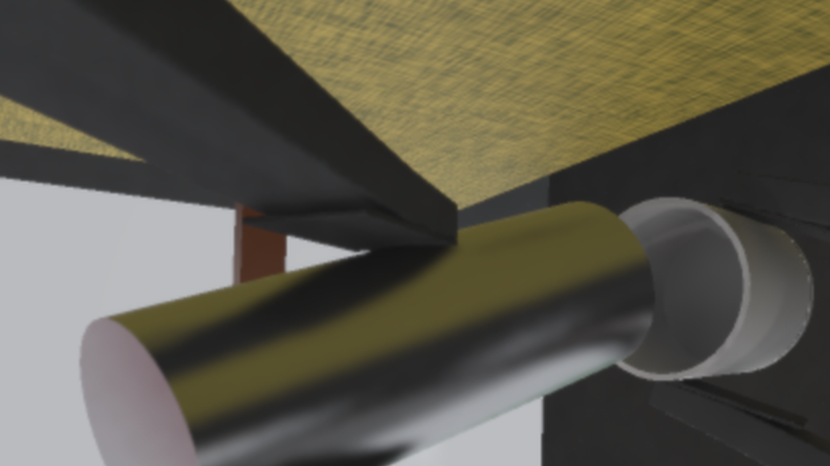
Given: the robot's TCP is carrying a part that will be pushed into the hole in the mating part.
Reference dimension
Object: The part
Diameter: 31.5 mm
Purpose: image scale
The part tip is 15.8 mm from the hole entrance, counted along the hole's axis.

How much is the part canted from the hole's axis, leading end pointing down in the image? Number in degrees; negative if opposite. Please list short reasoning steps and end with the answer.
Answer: Leading end at (586, 285)
50 mm back along its center line: (378, 357)
If it were straight, that would be at (410, 271)
The difference has a component of 91.2 px down in the image
At about 6.77 px/mm, that's 91.2 / 6.77 = 13.5 mm
Its back end leans asin(13.5 / 50) = 16° that way, so its leading end points up in the image
Final answer: -16
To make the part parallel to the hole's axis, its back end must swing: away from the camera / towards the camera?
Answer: towards
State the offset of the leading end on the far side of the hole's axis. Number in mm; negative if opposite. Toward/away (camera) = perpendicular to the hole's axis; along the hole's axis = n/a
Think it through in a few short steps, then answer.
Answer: Leading end at (586, 285), hole at (661, 289)
Gap along the axis ≈ 15.8 mm
Pushed straight in, it lands at (625, 288)
Its miss has a component of 36.2 px away from the camera
Scale that way ≈ 4.47 px/mm
Offset = 36.2 / 4.47 = 8.1 mm
Final answer: 8.1
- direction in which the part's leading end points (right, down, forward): [0.69, -0.30, 0.66]
